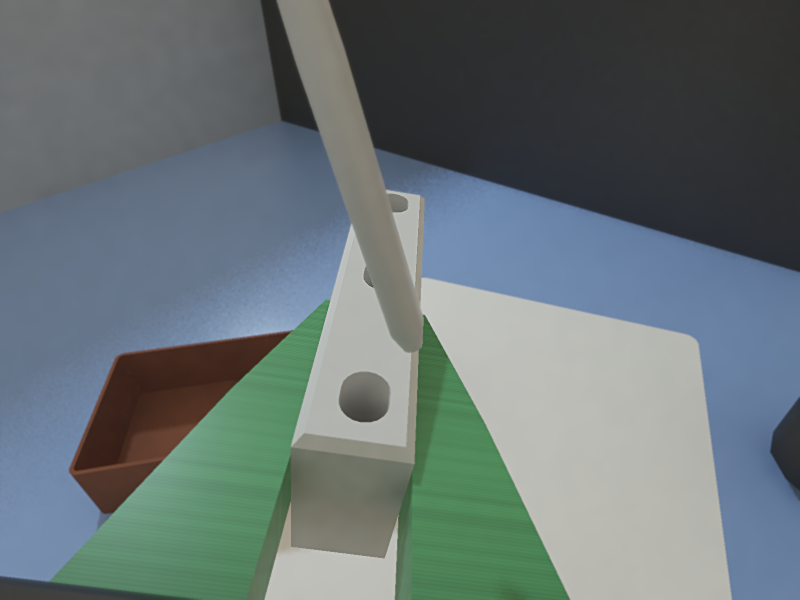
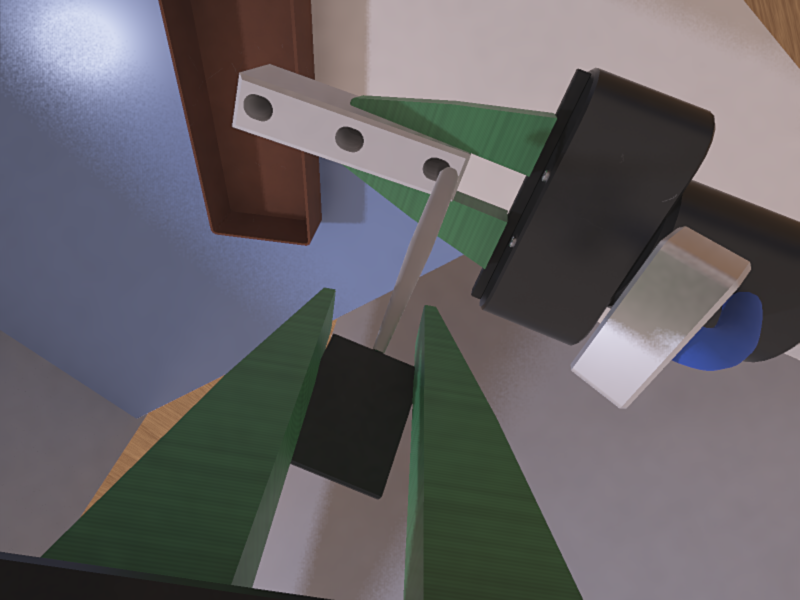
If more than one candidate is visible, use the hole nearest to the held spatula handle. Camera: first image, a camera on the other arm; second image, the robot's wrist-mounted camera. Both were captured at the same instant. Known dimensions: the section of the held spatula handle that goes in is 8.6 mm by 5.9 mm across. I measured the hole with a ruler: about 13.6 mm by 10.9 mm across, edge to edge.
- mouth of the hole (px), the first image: [365, 395]
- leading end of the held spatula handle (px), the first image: [412, 343]
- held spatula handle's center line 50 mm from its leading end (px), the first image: [314, 36]
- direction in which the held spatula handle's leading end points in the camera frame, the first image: [0.26, 0.83, 0.49]
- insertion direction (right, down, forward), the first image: [-0.15, 0.76, 0.63]
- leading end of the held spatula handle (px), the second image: [451, 171]
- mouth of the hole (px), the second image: [436, 169]
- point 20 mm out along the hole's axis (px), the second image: [437, 182]
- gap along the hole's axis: 2.1 cm
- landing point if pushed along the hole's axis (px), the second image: [449, 158]
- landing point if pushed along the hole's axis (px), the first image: [395, 414]
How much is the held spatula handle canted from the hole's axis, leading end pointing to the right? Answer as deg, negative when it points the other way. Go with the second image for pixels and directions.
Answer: 15
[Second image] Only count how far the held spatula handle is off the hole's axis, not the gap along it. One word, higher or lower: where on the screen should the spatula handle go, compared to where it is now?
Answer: lower
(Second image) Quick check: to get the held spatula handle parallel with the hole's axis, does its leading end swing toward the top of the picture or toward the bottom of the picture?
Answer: down
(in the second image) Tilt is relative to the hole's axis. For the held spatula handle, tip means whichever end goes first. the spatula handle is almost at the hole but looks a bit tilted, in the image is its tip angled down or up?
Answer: its tip is angled up.
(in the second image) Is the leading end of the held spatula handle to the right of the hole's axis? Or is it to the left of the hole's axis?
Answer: right
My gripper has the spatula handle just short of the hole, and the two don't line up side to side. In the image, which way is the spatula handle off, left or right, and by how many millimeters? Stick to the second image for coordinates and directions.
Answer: Right, 6 mm
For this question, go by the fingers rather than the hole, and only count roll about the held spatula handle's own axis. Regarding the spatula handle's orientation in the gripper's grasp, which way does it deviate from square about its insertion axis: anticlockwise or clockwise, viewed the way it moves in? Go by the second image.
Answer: Clockwise
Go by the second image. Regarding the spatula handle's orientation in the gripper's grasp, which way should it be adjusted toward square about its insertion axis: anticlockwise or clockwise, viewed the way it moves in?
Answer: Anticlockwise
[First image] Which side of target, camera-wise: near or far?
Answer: Near.
